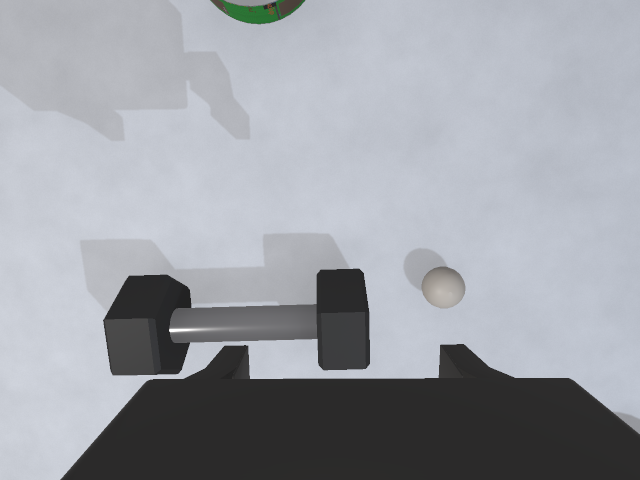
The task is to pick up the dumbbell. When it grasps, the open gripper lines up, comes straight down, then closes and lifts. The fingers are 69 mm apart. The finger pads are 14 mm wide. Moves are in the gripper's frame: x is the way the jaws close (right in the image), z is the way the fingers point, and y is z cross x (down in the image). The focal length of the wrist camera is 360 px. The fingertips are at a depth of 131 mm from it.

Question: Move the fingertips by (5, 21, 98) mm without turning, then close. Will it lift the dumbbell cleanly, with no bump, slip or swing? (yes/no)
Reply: no
